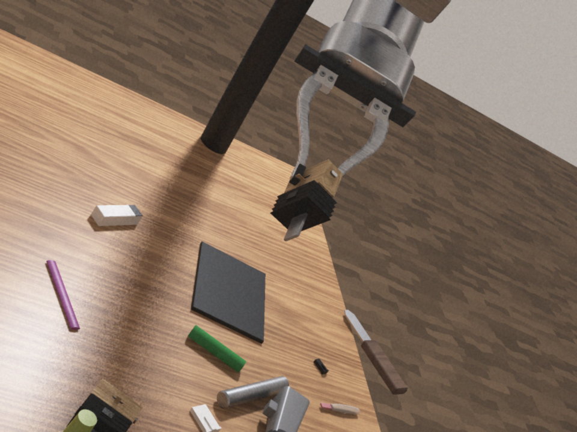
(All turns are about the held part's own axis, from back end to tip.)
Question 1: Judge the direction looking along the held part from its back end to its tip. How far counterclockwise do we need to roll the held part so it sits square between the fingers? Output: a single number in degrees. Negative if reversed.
-20

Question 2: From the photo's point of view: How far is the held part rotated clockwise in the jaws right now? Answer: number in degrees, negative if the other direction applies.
20

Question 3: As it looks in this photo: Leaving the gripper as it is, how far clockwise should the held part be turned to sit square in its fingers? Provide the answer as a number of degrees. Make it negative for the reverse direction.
-20
